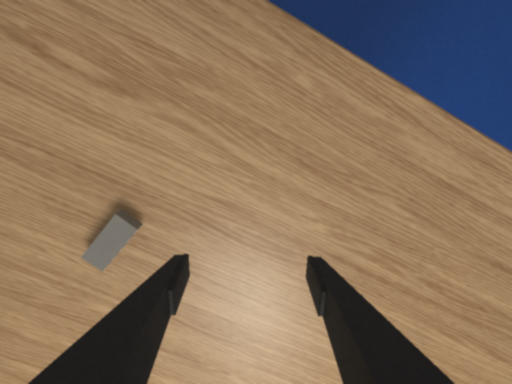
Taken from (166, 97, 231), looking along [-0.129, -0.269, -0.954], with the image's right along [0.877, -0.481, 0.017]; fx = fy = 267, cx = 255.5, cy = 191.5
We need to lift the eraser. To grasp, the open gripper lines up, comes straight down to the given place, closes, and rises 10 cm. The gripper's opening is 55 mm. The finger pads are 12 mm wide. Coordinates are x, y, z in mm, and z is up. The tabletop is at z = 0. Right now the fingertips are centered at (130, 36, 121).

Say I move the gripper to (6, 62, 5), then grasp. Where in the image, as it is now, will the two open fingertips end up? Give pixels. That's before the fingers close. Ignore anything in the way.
(87, 230) and (148, 231)

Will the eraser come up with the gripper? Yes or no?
Yes

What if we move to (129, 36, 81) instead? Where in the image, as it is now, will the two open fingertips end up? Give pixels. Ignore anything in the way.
(202, 229) and (291, 230)

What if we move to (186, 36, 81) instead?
(285, 186) and (378, 187)
